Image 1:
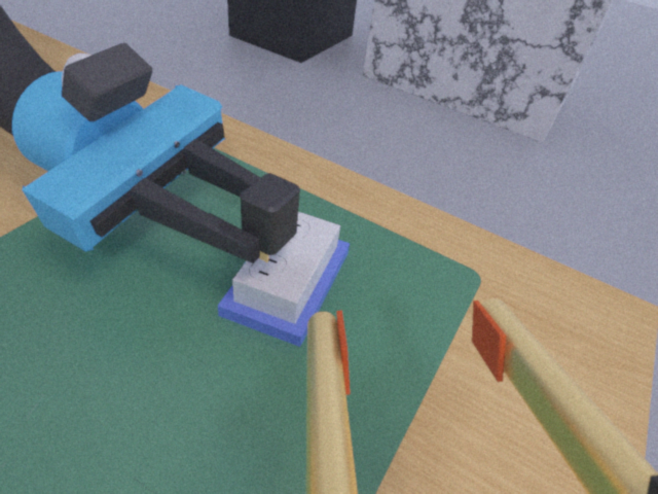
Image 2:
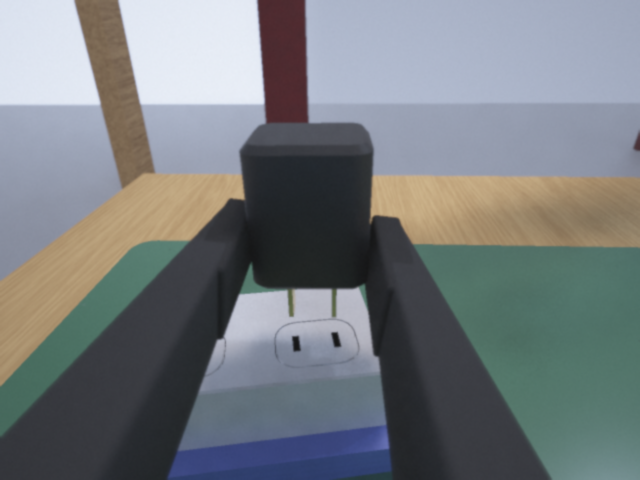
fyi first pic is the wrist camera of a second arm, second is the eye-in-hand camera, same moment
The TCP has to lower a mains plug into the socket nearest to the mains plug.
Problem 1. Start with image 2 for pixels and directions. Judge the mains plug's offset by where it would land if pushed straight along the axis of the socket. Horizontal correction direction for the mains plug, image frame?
right
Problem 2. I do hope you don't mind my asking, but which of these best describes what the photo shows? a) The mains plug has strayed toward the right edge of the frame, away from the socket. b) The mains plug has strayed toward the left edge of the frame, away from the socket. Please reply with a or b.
b
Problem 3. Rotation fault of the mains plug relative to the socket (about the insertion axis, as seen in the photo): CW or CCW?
CW
